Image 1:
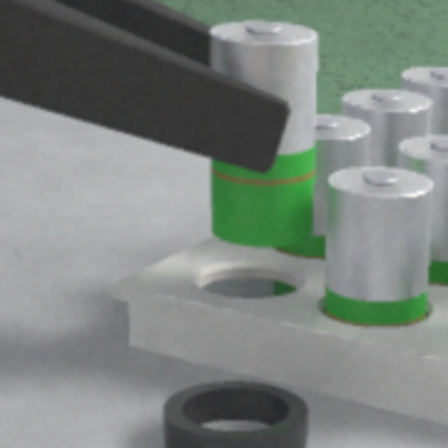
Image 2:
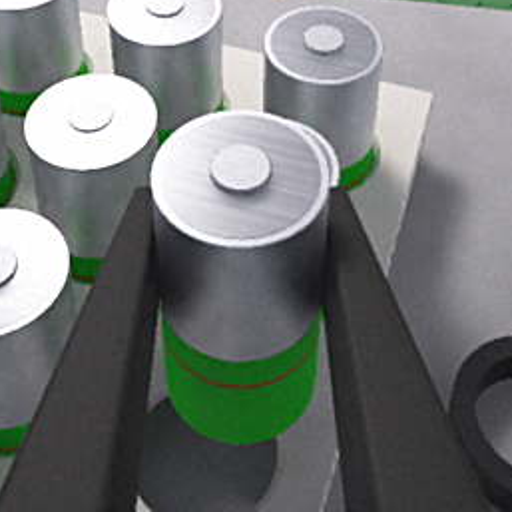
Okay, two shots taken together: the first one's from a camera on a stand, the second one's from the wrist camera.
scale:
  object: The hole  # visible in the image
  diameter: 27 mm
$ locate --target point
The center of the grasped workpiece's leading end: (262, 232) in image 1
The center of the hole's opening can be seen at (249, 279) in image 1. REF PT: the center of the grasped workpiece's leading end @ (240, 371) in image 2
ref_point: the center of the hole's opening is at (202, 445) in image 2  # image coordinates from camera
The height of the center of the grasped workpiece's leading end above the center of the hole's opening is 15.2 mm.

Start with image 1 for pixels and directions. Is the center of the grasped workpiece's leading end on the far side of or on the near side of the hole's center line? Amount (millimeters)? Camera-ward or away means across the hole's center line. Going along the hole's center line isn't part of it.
near side, 7.6 mm
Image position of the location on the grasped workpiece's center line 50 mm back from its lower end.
(263, 31)
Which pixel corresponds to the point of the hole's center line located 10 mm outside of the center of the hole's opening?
(249, 242)
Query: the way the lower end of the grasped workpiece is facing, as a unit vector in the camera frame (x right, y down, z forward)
[-0.04, 0.88, 0.48]
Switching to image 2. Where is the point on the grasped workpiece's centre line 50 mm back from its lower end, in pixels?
(240, 172)
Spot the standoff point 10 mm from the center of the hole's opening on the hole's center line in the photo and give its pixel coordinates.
(201, 414)
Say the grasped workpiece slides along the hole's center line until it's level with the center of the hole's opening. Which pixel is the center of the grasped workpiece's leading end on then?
(240, 419)
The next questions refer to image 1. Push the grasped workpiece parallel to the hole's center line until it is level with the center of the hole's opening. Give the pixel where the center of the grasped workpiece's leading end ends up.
(261, 289)
